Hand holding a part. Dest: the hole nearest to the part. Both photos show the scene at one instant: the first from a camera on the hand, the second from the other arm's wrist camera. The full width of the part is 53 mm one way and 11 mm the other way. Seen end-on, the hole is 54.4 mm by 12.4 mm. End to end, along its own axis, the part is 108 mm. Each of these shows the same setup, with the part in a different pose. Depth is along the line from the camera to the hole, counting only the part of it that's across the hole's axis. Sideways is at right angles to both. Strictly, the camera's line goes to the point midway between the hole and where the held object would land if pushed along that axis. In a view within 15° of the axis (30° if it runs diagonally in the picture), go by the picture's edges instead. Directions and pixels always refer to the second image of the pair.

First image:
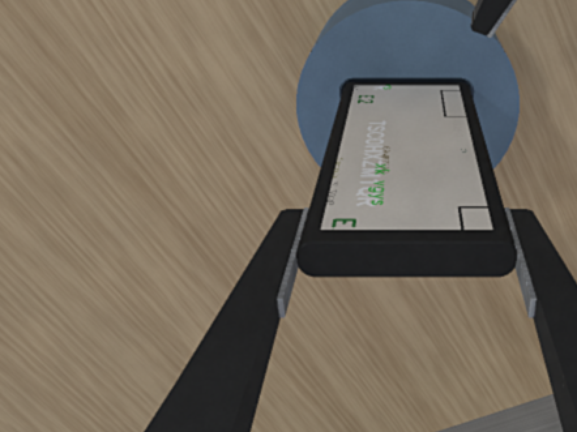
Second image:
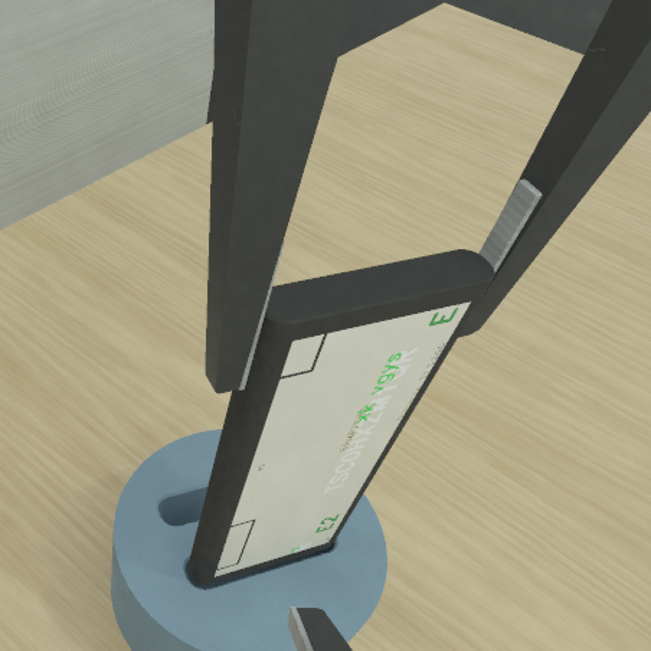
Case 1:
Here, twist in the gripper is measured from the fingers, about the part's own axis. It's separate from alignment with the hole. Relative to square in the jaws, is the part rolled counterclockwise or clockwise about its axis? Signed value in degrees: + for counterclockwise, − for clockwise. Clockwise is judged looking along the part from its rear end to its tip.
0

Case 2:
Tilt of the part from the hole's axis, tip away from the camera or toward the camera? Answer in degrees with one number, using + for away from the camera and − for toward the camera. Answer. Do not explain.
0

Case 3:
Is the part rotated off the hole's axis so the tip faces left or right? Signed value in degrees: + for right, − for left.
0

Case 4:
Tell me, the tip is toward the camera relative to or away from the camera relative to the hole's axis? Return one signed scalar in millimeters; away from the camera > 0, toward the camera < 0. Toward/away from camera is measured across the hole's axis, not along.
0.0

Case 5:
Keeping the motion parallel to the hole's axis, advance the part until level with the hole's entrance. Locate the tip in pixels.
(262, 553)

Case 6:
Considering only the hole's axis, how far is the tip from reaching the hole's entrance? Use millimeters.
0.2 mm

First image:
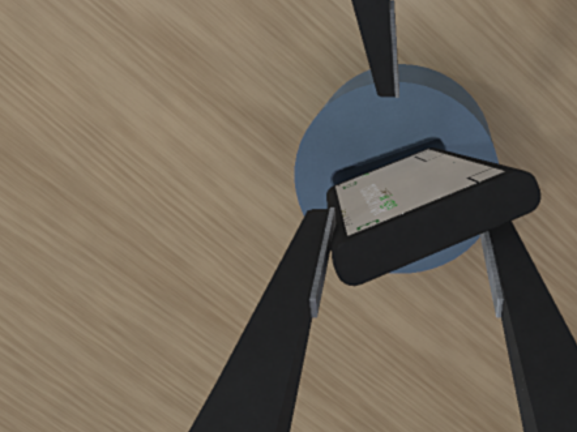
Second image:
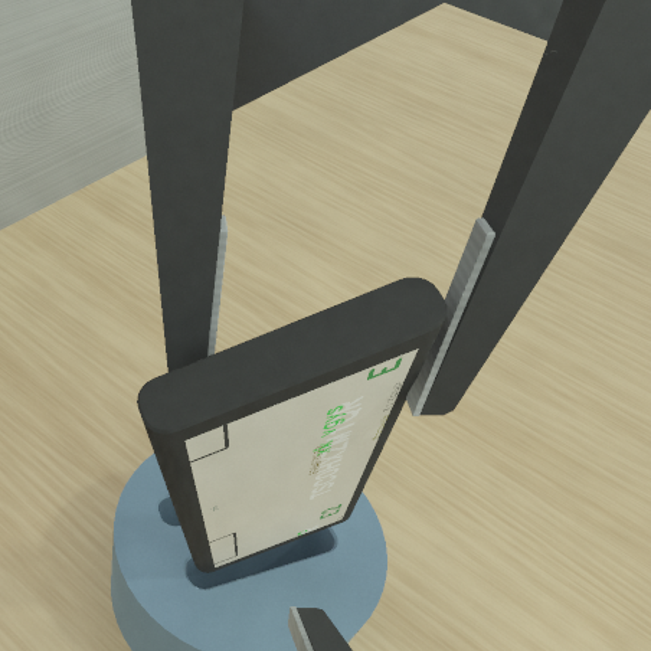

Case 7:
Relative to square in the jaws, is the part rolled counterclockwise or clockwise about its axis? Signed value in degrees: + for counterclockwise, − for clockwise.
21

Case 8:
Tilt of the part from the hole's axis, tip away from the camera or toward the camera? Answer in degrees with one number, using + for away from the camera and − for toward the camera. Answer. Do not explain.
19

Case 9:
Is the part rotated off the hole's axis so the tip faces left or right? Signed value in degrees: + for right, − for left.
5

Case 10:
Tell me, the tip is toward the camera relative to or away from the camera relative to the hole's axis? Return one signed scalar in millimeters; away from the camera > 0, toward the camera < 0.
0.1

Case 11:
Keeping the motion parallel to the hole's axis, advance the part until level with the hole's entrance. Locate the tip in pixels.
(261, 552)

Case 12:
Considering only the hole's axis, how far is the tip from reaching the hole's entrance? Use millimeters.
13.3 mm

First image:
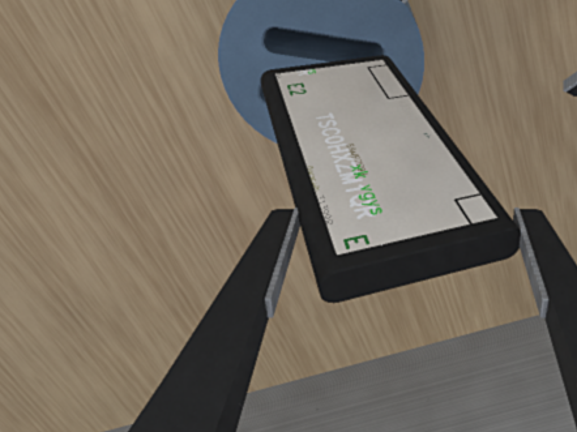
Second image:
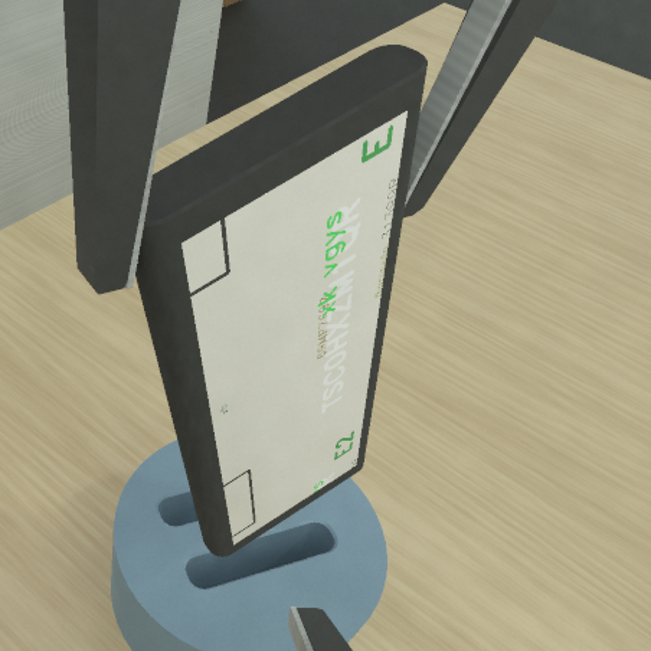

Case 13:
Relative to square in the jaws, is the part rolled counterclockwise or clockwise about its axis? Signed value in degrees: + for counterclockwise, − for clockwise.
-1

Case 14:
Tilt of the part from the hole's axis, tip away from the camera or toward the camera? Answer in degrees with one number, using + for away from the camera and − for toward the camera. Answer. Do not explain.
9

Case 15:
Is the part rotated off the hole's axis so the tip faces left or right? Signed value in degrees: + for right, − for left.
12

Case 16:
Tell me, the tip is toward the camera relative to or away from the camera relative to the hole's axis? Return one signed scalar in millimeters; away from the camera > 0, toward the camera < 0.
-3.4

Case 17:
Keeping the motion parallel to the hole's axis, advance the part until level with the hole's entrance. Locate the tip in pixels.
(257, 560)

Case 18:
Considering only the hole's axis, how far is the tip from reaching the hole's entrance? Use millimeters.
35.8 mm
